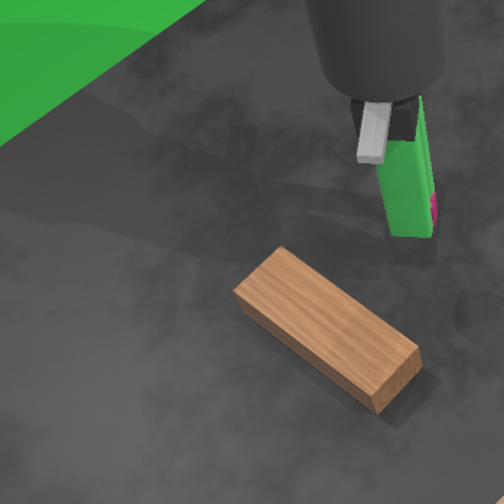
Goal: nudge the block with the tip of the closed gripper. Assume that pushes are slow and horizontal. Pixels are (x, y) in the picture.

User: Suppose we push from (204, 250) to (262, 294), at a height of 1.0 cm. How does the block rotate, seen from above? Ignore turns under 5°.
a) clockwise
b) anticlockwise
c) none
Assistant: c
